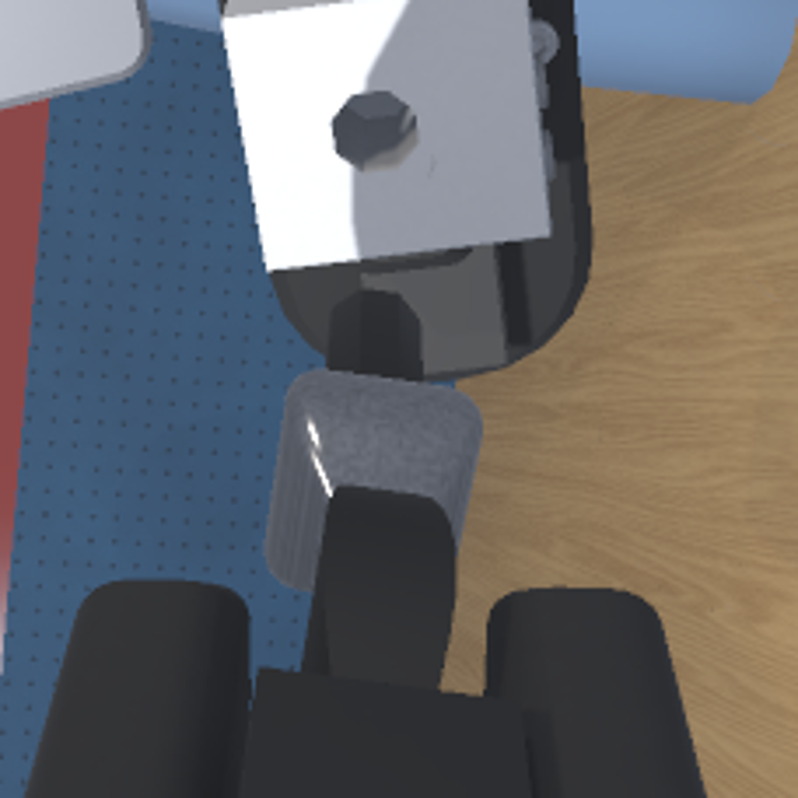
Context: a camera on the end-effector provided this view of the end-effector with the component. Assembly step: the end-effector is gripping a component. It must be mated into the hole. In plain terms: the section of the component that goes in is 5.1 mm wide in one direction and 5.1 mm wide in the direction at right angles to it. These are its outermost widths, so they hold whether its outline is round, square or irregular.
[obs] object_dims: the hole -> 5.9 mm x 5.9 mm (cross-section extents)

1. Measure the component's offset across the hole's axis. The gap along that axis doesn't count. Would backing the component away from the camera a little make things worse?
Yes
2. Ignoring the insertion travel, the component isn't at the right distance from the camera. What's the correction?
Bring it closer to the camera.
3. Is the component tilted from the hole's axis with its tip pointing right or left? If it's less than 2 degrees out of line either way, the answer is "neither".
neither
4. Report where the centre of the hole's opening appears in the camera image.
[375, 132]
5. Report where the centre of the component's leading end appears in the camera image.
[373, 328]
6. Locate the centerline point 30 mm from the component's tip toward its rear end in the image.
[369, 674]
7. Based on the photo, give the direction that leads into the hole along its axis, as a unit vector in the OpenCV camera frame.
[0.02, -0.40, 0.92]
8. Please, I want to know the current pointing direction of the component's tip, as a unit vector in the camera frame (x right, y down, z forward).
[0.02, -0.40, 0.92]
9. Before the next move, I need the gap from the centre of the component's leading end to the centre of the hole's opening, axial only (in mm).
22 mm
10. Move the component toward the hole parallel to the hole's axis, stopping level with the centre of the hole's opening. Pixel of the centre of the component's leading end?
[375, 183]
